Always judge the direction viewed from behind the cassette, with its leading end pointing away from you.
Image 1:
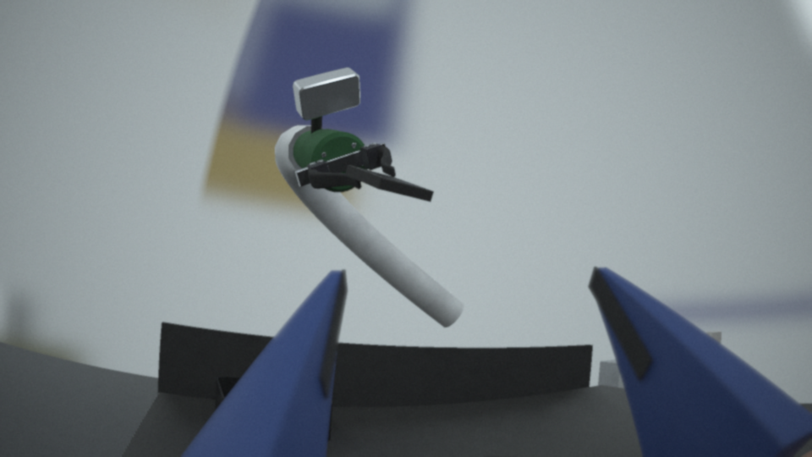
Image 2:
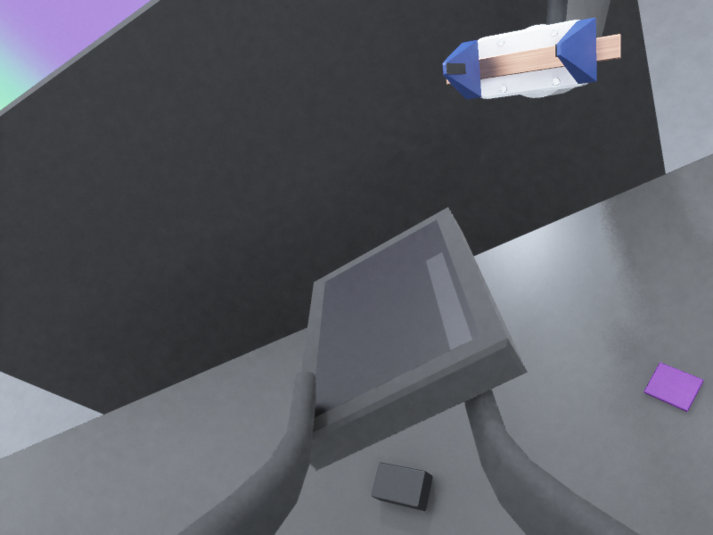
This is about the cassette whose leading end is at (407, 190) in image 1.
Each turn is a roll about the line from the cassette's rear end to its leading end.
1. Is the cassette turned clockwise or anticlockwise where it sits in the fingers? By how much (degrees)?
Anticlockwise, 32°
